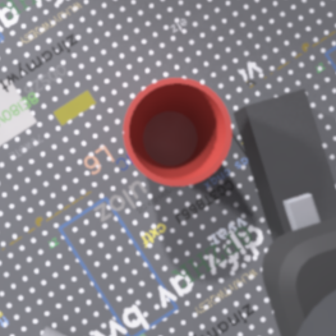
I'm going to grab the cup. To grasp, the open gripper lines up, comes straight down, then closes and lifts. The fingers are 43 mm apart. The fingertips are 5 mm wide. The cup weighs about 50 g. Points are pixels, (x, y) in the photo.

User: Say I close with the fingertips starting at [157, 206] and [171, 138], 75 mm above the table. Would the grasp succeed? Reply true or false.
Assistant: true
